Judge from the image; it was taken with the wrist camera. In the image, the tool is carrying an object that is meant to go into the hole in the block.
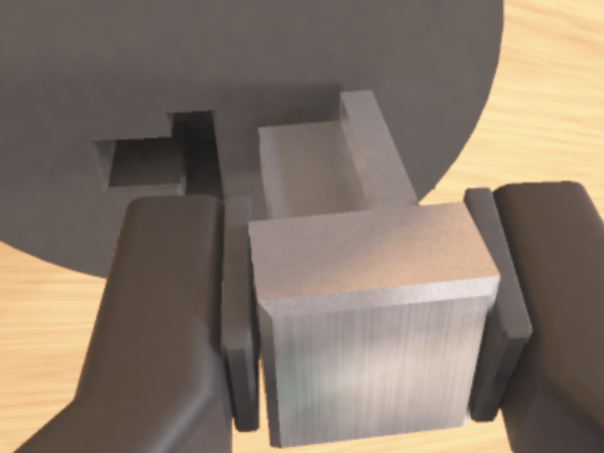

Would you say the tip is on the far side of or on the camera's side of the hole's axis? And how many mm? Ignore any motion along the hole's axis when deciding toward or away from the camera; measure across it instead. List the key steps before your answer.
Tip at (314, 144), hole at (159, 164)
Gap along the axis ≈ 3.4 mm
Pushed straight in, it lands at (313, 127)
Its miss has a component of 41.1 px towards the camera
Scale that way ≈ 6.05 px/mm
Offset = 41.1 / 6.05 = 6.8 mm
Final answer: 6.8 mm to the camera's side

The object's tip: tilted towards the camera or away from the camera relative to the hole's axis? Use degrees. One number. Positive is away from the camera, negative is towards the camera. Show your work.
Tip at (314, 144)
30 mm back along its center line: (360, 316)
If it were straight, that would be at (334, 344)
The difference has a component of 25.8 px towards the camera
At about 6.41 px/mm, that's 25.8 / 6.41 = 4.0 mm
Its back end leans asin(4.0 / 30) = 8° that way, so its tip points away from the camera
Final answer: 8

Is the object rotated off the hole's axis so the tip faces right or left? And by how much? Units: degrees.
4° left
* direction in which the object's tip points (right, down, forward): [-0.12, -0.65, 0.75]
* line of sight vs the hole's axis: 41°
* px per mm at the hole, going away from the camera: 5.8
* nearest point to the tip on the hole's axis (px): (157, 181)
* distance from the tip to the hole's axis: 20.8 mm
